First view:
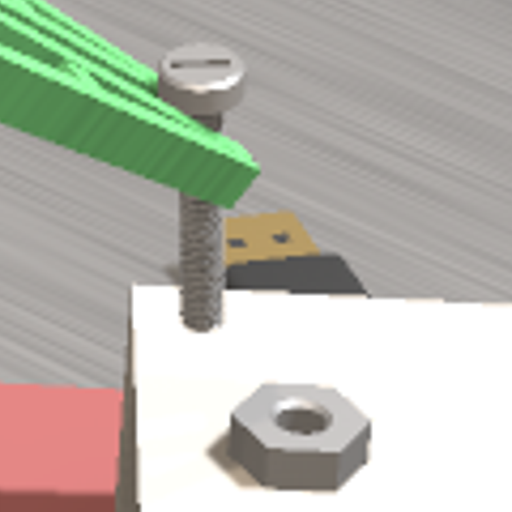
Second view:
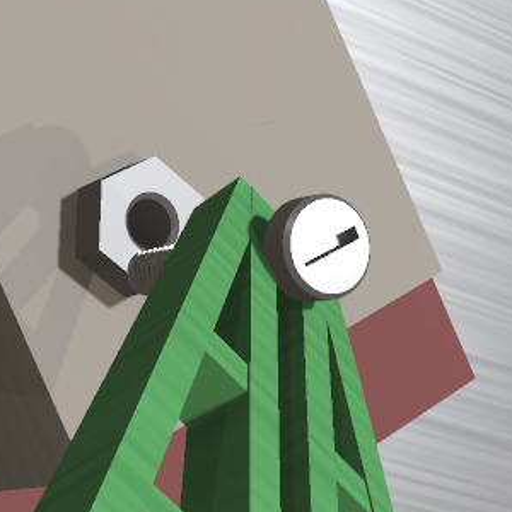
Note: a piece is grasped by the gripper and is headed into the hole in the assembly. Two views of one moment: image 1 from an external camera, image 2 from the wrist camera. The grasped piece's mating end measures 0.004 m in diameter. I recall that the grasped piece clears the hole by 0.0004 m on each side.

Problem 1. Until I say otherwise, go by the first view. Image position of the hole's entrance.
[301, 416]
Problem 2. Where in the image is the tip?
[202, 321]
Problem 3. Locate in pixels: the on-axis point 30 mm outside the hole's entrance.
[328, 131]
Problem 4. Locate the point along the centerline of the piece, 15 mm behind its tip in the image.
[201, 181]
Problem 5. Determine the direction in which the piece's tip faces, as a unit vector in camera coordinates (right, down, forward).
[0.08, 0.86, 0.50]
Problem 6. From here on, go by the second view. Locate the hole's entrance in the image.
[152, 222]
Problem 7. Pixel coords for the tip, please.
[146, 273]
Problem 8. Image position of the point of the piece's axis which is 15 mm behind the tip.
[240, 259]
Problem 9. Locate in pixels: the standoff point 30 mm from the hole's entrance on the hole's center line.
[352, 160]
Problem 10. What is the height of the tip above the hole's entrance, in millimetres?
11.2 mm
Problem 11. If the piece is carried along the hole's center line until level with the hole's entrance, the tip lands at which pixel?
[80, 290]
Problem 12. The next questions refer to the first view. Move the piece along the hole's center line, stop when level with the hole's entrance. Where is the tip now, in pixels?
[193, 426]
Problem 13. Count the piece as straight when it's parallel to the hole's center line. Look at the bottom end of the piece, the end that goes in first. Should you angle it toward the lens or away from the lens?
toward
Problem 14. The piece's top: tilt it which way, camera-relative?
Away from the camera.
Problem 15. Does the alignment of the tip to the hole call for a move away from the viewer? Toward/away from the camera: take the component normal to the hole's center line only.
yes
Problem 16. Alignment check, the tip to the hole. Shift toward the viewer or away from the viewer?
away
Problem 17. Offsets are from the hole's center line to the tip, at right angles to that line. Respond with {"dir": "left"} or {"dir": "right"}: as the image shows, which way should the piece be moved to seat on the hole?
{"dir": "right"}
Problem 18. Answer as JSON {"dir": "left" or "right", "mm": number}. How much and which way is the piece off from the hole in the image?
{"dir": "left", "mm": 9.6}
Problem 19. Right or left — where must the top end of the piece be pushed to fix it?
It must be pushed to the right.
